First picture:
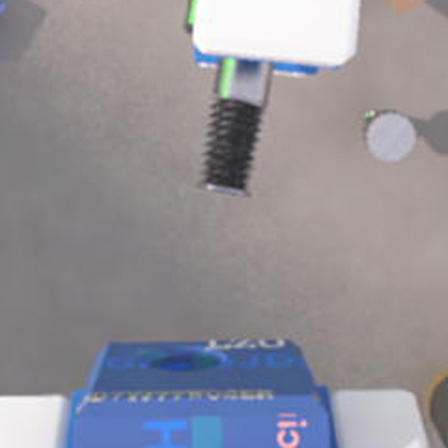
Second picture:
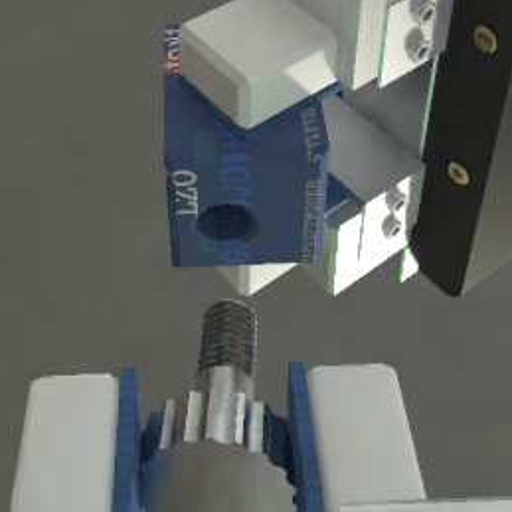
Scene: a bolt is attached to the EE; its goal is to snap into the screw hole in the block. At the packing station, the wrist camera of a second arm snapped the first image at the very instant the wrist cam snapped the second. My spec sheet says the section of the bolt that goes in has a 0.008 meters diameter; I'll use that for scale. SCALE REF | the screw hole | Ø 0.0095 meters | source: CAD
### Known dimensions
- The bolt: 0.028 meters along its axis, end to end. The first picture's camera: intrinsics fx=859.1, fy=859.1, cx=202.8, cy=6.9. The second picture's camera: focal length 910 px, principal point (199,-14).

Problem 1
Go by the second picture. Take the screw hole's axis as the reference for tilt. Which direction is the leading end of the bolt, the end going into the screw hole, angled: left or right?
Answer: right
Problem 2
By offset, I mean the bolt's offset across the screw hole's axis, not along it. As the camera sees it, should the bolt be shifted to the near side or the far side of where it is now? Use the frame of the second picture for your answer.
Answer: the far side
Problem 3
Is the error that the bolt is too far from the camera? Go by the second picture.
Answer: No
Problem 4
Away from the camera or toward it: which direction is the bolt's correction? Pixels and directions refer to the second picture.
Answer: Away from the camera.
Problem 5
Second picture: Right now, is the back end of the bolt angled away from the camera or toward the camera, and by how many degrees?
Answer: Toward the camera, 12 degrees
